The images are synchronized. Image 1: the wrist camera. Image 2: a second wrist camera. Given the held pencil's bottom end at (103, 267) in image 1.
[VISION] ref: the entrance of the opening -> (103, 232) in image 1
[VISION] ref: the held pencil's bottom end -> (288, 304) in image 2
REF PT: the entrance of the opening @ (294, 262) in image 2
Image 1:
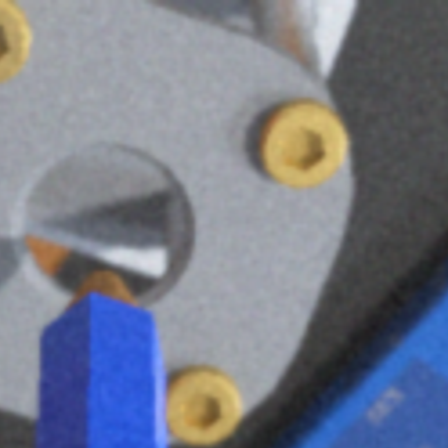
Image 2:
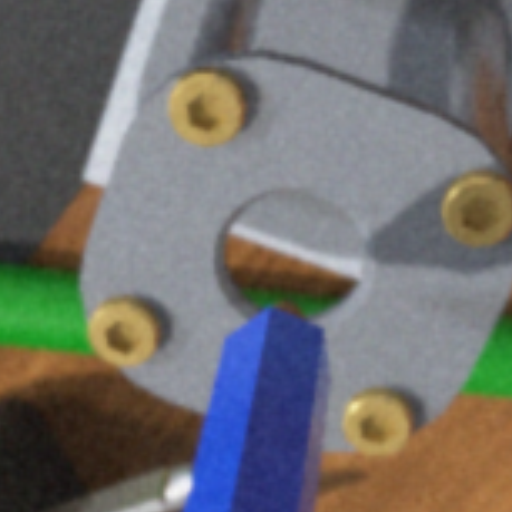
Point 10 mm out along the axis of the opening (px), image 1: (102, 289)
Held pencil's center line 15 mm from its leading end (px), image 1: (102, 381)
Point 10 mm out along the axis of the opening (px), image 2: (286, 320)
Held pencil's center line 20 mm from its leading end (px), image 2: (269, 410)
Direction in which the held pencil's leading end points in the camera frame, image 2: [0.12, -0.53, 0.84]
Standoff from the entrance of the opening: 6.8 mm
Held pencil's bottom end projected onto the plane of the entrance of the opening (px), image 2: (293, 265)
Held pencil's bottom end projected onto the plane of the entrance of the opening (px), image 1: (103, 229)
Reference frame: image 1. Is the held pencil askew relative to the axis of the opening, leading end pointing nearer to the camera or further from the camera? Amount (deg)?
Nearer, 6°
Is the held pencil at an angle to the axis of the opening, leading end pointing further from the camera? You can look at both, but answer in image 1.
No
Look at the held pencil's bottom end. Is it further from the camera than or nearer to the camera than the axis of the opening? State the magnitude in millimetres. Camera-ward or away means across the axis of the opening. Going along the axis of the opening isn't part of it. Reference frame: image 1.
Nearer, 0.2 mm
